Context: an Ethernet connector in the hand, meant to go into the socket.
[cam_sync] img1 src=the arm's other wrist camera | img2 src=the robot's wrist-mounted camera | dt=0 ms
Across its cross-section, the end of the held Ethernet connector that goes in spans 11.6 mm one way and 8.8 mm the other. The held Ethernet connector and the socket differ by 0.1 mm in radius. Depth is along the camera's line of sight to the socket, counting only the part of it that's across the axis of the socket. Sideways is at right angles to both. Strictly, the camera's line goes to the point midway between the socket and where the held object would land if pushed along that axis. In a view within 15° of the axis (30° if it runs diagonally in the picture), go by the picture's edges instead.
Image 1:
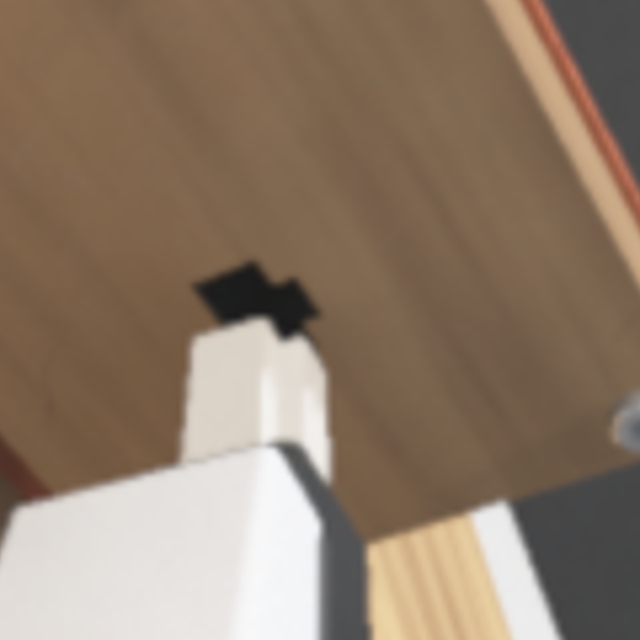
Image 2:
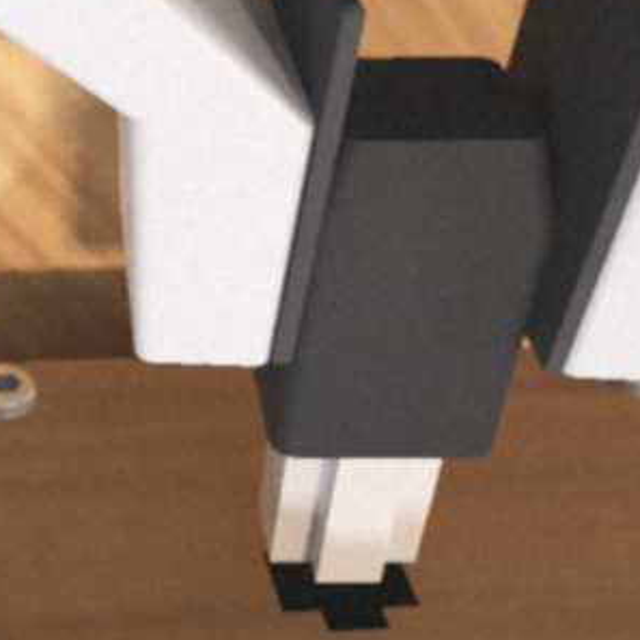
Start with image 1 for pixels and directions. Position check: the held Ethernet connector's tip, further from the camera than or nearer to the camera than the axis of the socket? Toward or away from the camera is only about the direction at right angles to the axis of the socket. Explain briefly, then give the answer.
Image 1: tip at (256, 370), socket at (255, 317)
Image 2: tip at (334, 532), socket at (339, 577)
Let g be the gap along the axis, d the offset away from image 1's camera, and s the offset to the right in image 1
s ≈ 0.5 mm
In image 1 it looks 4.6 mm out along the axis: 0.68 g + 0.74 d = 4.6
In image 2 it looks -1.4 mm across the axis (right is positive): -1.0 d - 0.08 s = -1.4
Solving: g = 5.3 mm, d = 1.4 mm
Answer: Further
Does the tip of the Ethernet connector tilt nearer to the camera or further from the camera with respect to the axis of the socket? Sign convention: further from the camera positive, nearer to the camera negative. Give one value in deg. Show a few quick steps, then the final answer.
If it were straight, the Ethernet connector would be seen about 45° from end-on
It's seen about 47° from end-on
Its rear end leans 47 - 45 = 2° further from the camera, so its tip points nearer to the camera
Answer: -2
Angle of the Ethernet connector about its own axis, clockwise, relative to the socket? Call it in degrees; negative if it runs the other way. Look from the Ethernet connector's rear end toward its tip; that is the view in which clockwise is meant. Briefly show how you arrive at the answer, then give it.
Across its tip, its midline runs from (211, 383) to (303, 357)
Matched to the socket, that would run from (213, 386) to (300, 354)
So it's rolled about 6° clockwise
Answer: 6
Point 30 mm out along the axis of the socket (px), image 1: (232, 607)
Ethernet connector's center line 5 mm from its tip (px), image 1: (254, 415)
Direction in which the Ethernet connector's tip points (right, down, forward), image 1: [0.05, -0.56, 0.83]
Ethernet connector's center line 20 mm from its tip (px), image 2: (372, 345)
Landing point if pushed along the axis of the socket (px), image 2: (322, 575)
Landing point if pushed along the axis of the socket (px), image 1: (259, 328)
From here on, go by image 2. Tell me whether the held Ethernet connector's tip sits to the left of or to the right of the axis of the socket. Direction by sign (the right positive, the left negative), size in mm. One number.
-1.4
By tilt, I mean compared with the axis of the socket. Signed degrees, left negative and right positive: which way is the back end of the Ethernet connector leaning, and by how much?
-3°
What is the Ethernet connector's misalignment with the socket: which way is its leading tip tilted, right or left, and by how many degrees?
Right, 3 degrees
